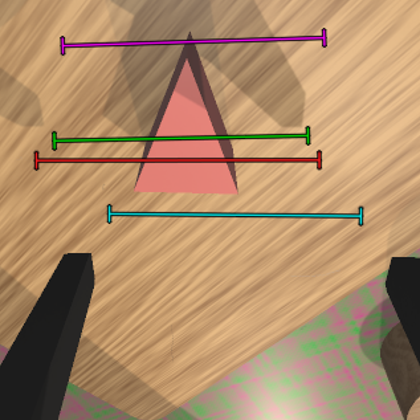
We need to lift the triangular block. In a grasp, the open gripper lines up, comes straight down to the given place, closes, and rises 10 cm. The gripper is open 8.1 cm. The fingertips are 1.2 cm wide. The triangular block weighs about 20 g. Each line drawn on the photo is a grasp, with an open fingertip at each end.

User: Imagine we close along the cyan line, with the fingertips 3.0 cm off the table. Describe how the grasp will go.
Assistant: The fingers miss it, and close on air.
